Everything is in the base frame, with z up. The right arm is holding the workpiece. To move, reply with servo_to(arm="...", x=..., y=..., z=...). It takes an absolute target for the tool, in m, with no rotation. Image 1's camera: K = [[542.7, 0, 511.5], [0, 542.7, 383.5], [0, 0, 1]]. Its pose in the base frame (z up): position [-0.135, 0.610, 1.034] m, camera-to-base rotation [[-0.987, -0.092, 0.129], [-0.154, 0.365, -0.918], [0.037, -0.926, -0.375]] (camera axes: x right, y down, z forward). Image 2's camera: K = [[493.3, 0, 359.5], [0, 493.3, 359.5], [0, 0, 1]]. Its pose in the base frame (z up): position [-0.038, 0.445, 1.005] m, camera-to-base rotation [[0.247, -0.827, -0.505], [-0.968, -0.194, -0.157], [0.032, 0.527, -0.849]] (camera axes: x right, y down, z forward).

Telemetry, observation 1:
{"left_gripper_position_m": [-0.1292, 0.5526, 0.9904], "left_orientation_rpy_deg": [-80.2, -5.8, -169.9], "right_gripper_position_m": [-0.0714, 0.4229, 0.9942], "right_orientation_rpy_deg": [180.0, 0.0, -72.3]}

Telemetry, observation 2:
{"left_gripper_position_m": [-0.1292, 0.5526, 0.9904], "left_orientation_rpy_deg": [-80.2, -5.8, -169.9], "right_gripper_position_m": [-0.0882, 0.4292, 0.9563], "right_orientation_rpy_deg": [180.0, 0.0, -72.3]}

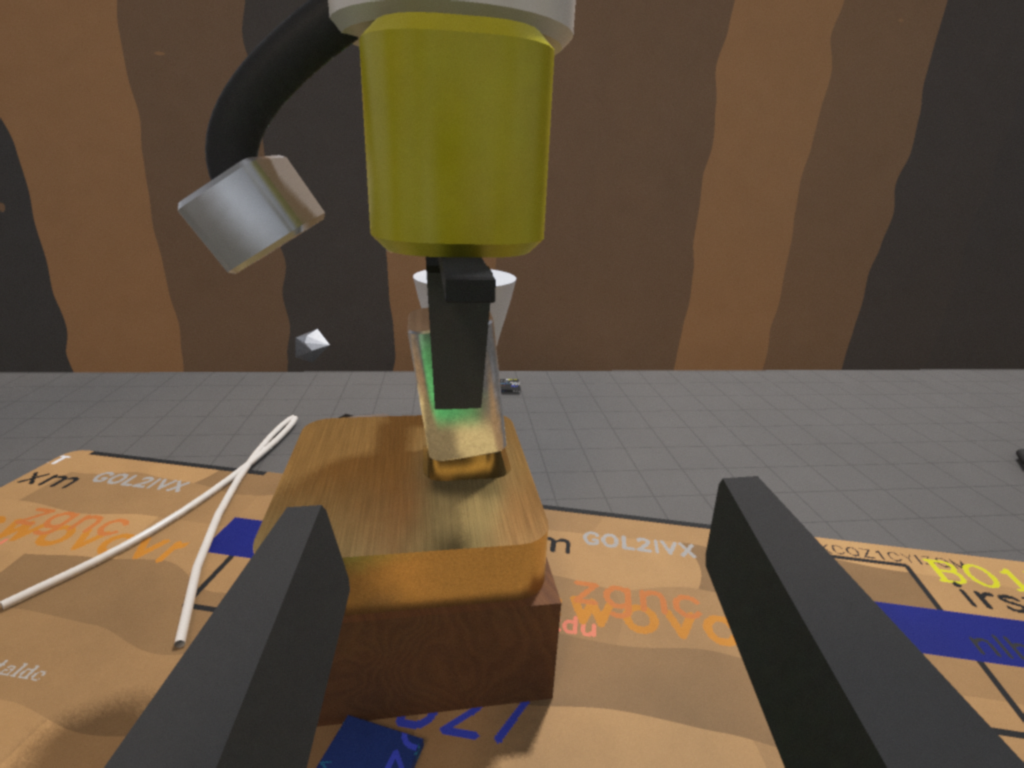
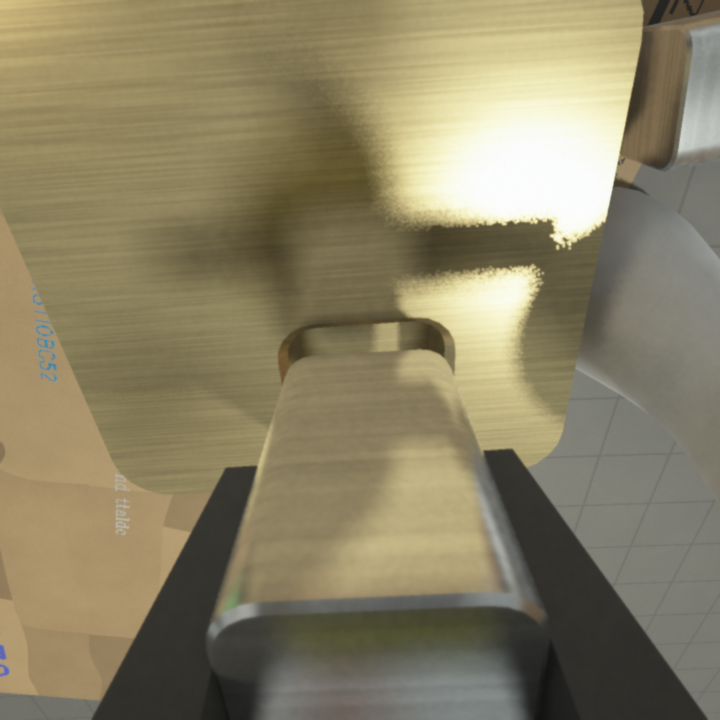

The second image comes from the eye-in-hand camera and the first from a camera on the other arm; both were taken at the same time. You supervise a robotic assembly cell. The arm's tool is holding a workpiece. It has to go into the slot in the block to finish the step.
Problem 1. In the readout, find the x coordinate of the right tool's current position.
-0.0882

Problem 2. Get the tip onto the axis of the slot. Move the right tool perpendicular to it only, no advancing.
servo_to(arm="right", x=-0.0880, y=0.4291, z=0.9563)
